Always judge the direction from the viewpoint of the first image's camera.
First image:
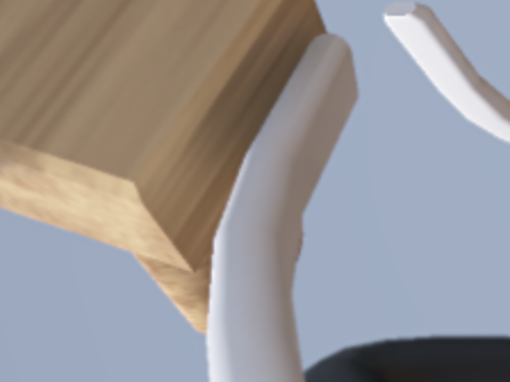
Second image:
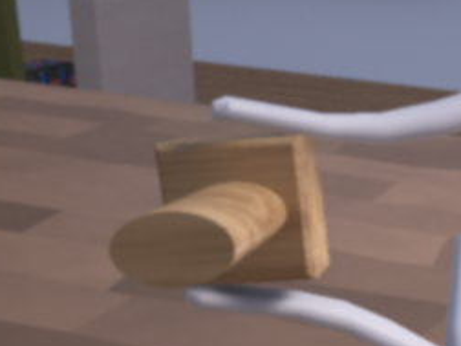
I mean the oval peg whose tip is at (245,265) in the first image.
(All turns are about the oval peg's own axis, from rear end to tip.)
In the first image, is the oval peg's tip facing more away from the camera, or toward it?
away
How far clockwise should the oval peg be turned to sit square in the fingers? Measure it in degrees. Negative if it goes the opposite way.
-16
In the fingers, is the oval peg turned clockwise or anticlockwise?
clockwise
